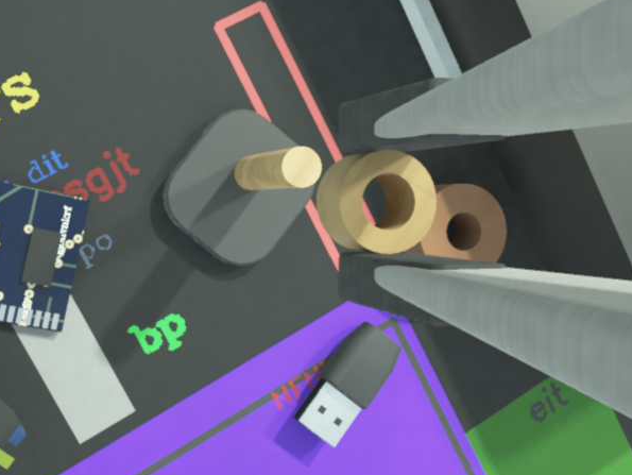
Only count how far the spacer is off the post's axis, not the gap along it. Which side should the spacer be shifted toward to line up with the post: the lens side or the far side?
the far side
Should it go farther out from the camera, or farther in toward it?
Farther out from the camera, 0.9 mm.
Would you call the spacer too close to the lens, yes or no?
Yes
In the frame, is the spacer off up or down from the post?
down
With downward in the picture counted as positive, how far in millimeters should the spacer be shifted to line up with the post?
-7.0 mm
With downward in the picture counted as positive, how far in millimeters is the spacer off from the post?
+7.0 mm
